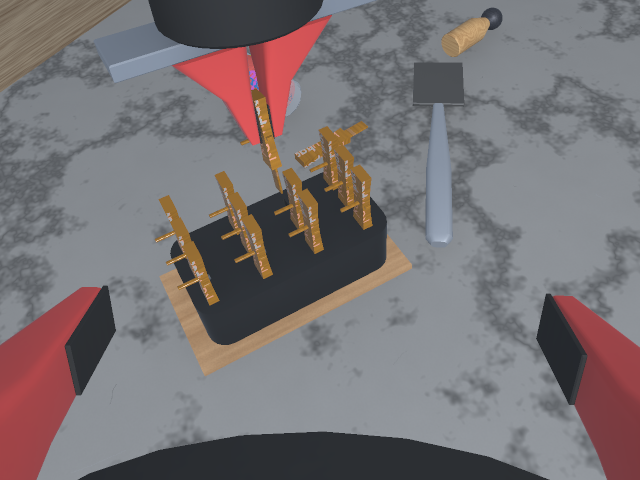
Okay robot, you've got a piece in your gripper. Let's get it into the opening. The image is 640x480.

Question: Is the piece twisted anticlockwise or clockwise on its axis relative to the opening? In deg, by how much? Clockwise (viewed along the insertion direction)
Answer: 0°
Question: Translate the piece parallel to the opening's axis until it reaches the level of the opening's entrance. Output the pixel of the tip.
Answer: (286, 223)
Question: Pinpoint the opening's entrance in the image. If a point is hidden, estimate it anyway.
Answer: (286, 203)
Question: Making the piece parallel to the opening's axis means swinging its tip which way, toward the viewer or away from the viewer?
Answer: Away
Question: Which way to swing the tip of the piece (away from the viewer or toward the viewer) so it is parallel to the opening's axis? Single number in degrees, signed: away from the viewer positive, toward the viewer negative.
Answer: +12
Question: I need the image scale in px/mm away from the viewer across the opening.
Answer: 1.6
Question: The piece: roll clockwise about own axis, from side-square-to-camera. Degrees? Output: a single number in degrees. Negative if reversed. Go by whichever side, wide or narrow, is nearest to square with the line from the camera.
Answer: -16
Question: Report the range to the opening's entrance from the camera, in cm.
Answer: 27.9 cm
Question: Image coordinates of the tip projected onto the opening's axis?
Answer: (279, 169)
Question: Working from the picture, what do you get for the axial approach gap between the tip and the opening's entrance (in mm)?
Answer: 23.1
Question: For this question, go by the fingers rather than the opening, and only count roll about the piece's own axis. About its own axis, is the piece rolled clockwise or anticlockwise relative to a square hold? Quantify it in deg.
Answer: 0°
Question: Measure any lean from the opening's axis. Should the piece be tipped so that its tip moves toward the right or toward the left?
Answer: Its tip should move toward the left.
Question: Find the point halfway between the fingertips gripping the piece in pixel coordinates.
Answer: (263, 136)
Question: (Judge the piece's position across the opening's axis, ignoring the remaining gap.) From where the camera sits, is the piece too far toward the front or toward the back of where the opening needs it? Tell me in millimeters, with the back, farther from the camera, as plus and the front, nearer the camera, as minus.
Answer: -11.8 mm
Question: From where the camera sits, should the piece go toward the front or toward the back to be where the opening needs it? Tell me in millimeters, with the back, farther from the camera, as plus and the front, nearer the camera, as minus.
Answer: +11.8 mm
